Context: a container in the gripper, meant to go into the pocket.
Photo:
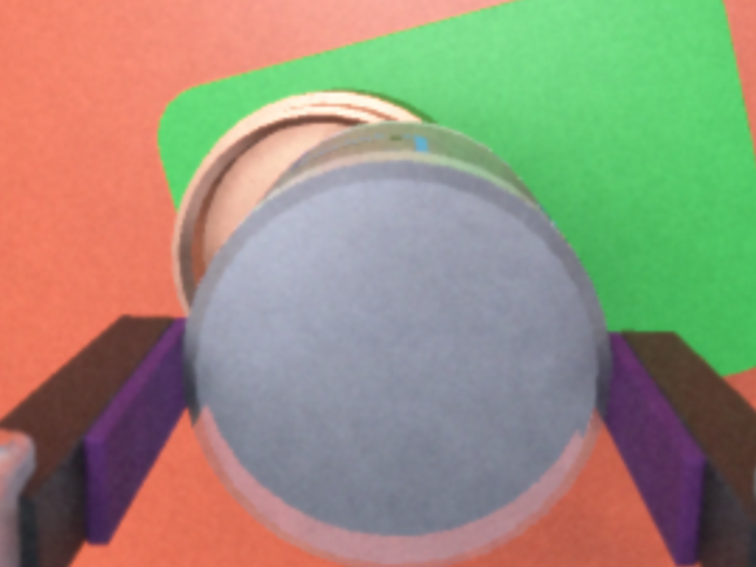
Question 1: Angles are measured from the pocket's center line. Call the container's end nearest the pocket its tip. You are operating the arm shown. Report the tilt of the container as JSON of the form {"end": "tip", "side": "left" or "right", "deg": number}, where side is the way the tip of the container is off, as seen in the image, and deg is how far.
{"end": "tip", "side": "left", "deg": 5}
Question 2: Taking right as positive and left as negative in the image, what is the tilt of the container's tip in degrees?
-5°
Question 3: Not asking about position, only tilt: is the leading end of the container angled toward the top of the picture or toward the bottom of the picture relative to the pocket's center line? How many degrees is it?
up, 1 degree
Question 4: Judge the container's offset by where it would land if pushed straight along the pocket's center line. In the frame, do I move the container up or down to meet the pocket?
down
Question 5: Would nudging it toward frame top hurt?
Yes
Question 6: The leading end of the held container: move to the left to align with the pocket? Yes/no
yes
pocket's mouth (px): (322, 262)
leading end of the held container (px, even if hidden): (398, 271)
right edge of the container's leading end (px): (538, 271)
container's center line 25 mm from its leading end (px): (397, 305)
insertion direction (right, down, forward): [0.11, -0.20, 0.97]
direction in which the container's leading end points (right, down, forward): [0.03, -0.22, 0.98]
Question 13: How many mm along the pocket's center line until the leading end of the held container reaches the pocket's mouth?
Hard to tell when looking along the axis: roughly 12 to 35 mm. A side view would help.
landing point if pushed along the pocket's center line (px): (409, 247)
